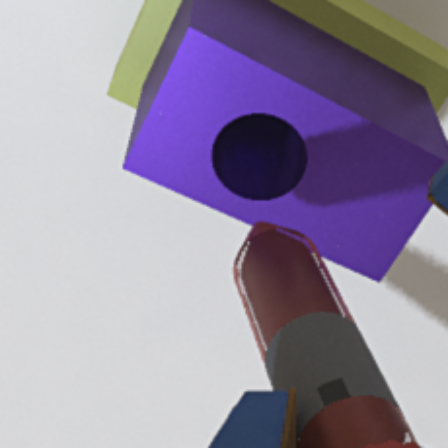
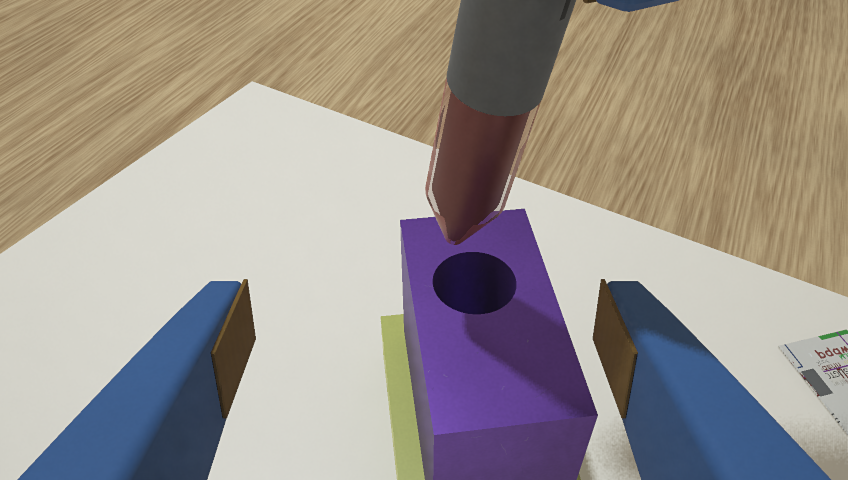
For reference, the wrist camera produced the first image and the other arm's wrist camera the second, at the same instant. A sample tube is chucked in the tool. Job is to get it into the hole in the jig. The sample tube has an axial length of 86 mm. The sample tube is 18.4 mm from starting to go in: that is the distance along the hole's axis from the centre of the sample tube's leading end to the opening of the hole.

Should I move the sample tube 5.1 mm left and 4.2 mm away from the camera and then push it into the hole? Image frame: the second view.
Not yet. That move goes the wrong way. Swing the sample tube's back end 8° left and 8° away from the camera, pivoting on its tip. Move the sample tube 5.1 mm right and 4.2 mm away from the camera. Then slide it straight in.
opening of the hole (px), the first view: (259, 158)
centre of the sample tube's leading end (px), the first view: (260, 230)
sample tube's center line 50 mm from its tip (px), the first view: (326, 382)
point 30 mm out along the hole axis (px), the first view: (261, 229)
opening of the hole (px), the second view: (474, 281)
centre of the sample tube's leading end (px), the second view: (454, 237)
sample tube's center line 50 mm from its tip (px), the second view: (505, 45)
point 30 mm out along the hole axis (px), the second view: (481, 184)
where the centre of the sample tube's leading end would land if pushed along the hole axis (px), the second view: (451, 293)
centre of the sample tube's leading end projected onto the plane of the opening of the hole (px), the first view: (259, 187)
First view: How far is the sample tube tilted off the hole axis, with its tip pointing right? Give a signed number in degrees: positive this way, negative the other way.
-11
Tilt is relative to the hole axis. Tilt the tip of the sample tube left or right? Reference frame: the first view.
Right
